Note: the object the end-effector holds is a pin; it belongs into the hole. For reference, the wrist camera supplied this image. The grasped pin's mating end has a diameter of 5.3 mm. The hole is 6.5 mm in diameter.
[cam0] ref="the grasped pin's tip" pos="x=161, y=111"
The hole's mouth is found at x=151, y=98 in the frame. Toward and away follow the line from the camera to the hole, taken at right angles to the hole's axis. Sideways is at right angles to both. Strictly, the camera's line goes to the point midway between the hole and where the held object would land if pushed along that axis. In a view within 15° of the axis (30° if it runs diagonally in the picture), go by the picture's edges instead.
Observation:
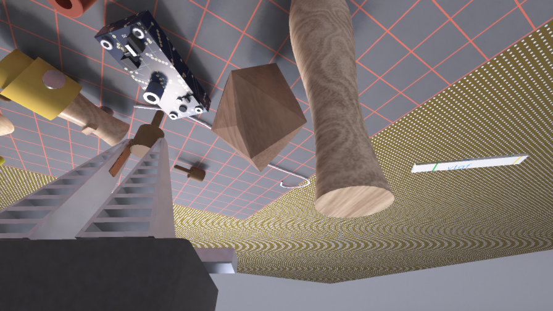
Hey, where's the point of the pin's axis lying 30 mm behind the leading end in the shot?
x=146, y=143
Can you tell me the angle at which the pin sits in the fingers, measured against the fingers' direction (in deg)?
10 degrees
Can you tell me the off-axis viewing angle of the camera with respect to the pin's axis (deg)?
48 degrees
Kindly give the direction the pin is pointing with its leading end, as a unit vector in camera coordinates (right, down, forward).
[0.00, -0.79, 0.61]
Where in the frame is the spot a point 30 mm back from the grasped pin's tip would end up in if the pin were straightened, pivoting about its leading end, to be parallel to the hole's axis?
x=146, y=144
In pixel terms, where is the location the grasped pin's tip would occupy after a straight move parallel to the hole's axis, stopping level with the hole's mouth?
x=165, y=100
